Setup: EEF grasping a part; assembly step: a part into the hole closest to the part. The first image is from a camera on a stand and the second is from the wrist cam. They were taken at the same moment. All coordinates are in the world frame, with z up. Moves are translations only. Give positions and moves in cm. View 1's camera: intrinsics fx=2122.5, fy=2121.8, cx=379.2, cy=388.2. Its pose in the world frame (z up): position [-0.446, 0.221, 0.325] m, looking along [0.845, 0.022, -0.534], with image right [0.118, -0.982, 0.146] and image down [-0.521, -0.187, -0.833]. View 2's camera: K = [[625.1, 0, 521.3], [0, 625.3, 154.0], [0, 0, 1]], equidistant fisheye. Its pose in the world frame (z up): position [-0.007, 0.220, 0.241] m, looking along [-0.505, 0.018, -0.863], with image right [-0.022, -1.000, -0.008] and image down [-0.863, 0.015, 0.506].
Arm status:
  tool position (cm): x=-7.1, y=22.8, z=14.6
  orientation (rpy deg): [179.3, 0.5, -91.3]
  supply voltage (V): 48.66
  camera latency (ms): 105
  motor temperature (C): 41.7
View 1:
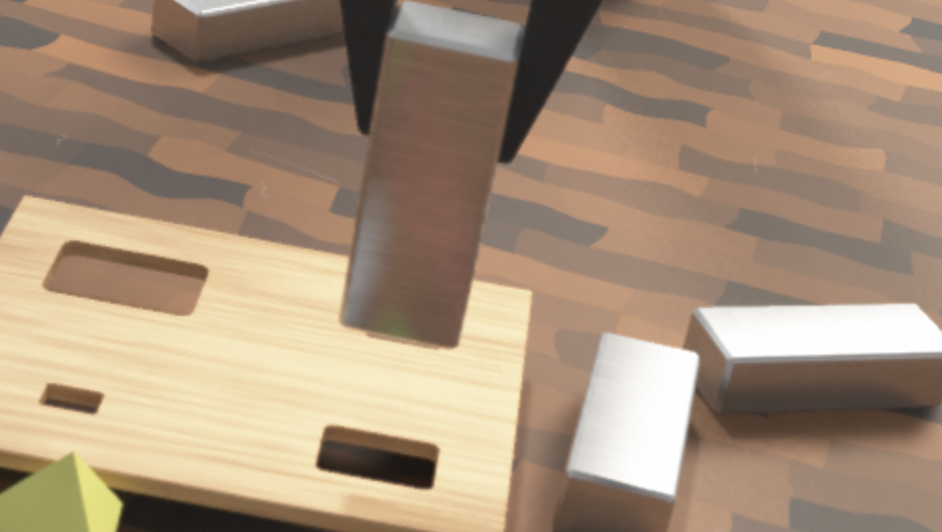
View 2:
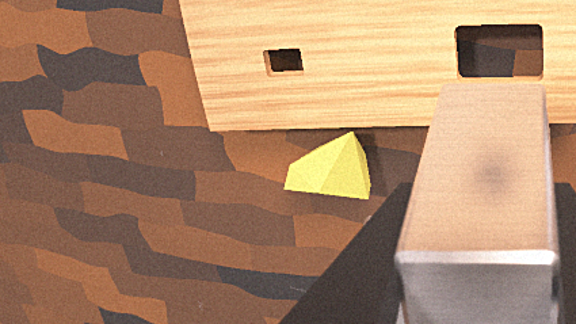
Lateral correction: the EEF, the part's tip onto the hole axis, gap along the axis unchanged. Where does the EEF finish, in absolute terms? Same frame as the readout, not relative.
x=-6.9, y=22.8, z=14.6

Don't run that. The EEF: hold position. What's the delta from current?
x=0.0, y=0.0, z=0.0
